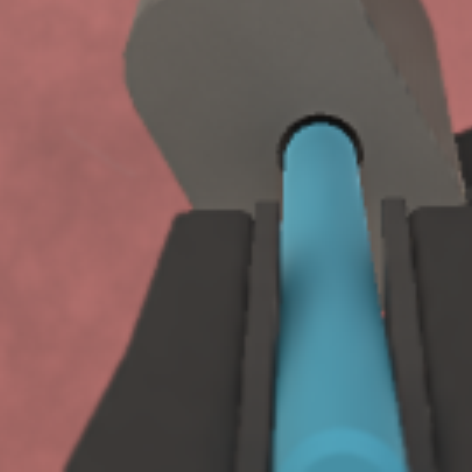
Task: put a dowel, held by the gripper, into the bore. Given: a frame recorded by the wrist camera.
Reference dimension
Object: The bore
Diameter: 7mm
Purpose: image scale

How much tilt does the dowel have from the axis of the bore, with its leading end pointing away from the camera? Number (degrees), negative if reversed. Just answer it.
15
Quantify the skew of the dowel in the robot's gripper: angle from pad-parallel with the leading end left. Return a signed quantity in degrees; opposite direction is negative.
1
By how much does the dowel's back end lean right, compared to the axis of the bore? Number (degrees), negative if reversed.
1
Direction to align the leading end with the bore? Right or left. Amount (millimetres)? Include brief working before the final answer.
Leading end at (320, 158), bore at (320, 154)
Gap along the axis ≈ 0.7 mm
Pushed straight in, it lands at (320, 154)
Its miss has a component of 0.0 px left
Scale that way ≈ 12.25 px/mm
Offset = 0.0 / 12.25 = 0.0 mm
So: 0.0 mm
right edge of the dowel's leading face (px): (347, 158)
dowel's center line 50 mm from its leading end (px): (336, 414)
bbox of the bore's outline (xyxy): [277, 114, 363, 194]
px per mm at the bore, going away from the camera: 11.5
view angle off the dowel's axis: 13°
